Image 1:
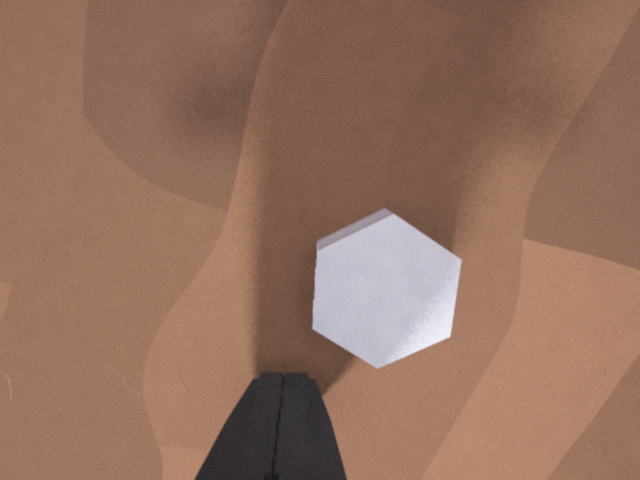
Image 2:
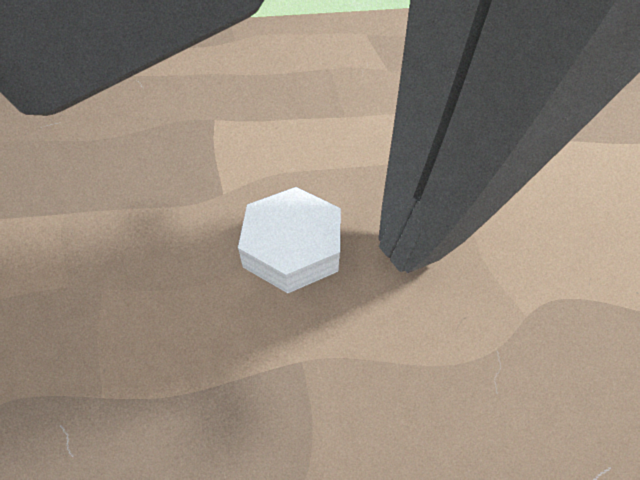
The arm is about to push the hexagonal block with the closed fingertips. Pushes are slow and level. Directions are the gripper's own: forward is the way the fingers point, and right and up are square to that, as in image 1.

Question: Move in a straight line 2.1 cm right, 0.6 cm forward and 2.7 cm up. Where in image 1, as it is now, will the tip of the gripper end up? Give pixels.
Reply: (351, 316)

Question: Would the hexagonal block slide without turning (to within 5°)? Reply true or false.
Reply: true
